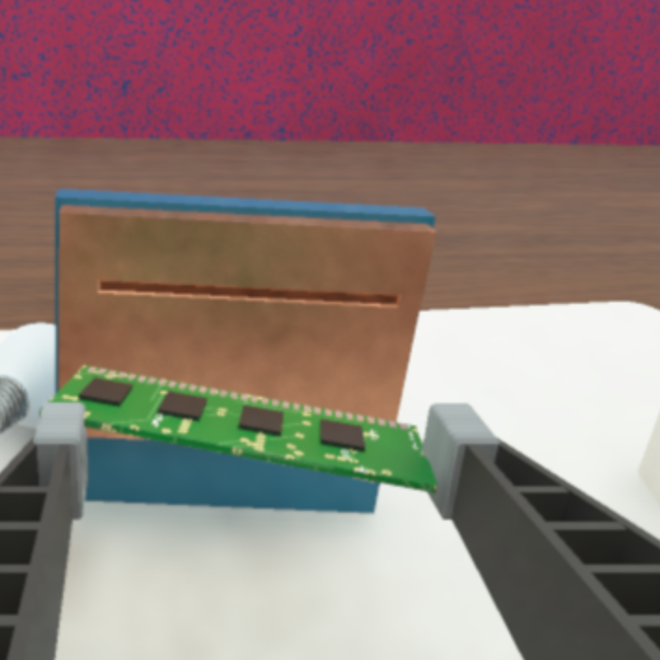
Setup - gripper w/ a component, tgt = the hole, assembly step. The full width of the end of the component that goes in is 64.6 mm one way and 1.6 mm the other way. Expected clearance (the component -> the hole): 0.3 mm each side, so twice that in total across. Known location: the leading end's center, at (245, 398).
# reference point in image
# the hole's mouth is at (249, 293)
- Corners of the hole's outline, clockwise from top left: (102, 281), (395, 296), (393, 305), (102, 291)
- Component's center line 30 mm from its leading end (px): (232, 450)
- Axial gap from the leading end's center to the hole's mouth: 2.94 cm
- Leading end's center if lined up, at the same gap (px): (265, 342)
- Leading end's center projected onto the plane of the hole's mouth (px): (232, 343)
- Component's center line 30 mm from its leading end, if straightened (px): (264, 475)

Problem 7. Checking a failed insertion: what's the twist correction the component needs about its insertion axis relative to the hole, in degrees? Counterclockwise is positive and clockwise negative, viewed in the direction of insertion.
4°

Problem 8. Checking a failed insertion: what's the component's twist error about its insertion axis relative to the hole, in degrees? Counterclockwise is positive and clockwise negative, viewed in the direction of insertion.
-4°

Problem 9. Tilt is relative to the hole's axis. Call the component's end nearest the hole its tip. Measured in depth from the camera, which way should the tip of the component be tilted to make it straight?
Toward the camera

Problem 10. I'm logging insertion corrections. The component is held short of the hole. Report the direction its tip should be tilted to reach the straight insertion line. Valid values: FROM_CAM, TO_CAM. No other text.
TO_CAM

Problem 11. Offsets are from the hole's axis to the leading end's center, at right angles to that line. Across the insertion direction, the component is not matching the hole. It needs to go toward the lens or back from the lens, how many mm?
Toward the lens, 10.0 mm.

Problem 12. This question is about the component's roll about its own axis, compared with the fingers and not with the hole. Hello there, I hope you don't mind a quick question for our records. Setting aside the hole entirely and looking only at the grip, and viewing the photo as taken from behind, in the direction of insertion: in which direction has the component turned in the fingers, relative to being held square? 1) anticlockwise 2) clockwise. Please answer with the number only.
2
